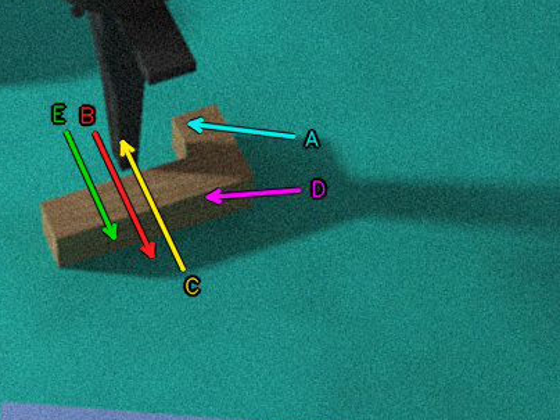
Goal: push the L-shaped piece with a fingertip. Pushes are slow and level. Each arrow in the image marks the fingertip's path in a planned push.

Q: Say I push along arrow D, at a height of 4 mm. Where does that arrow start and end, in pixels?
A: From (299, 190) to (208, 197)

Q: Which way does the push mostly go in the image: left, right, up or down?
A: left

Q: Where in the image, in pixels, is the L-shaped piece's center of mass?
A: (159, 192)

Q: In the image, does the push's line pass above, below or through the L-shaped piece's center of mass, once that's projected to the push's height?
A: Through it

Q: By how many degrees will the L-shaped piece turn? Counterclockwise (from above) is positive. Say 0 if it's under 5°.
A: 0
